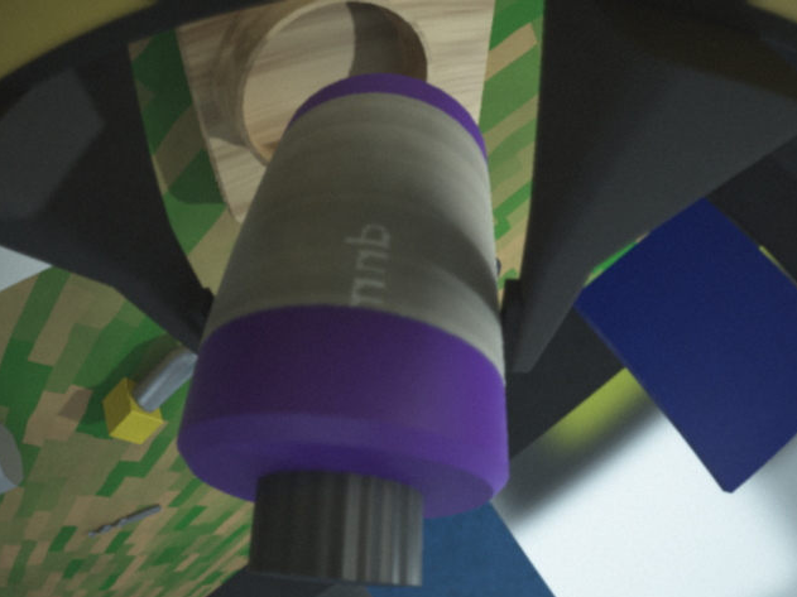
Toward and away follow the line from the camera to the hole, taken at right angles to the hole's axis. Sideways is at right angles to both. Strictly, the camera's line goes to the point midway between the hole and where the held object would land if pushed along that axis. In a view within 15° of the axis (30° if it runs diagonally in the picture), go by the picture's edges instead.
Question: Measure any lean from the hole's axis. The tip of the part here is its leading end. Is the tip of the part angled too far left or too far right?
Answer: Too far right
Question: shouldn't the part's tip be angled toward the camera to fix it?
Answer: yes
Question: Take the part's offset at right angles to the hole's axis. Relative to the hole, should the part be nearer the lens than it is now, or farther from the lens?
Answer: Nearer
